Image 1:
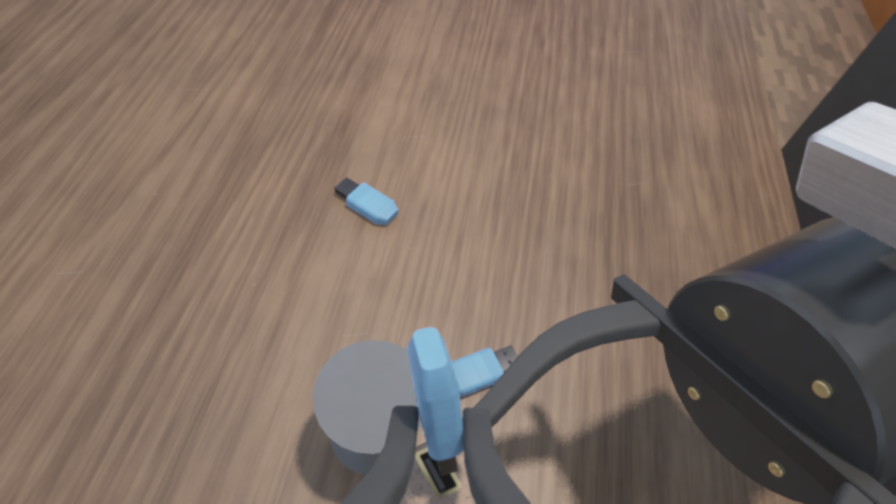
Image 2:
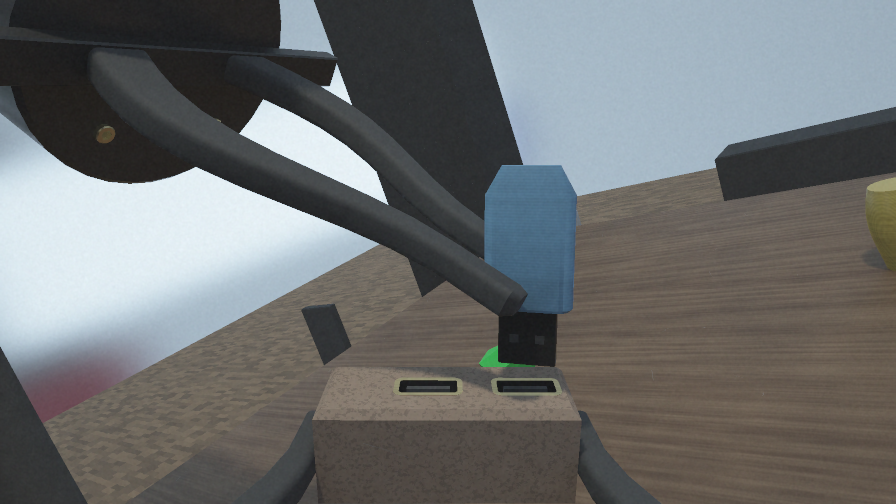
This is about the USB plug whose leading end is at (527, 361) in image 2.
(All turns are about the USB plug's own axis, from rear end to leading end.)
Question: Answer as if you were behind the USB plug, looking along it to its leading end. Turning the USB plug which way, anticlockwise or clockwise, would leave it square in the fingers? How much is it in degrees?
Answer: Clockwise, 15°
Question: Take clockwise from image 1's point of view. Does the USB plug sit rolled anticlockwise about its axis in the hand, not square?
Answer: Yes
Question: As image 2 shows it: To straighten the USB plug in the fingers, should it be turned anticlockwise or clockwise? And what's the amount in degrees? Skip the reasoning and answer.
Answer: Clockwise, 15°
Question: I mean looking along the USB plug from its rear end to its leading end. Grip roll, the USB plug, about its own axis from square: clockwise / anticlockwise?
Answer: Anticlockwise
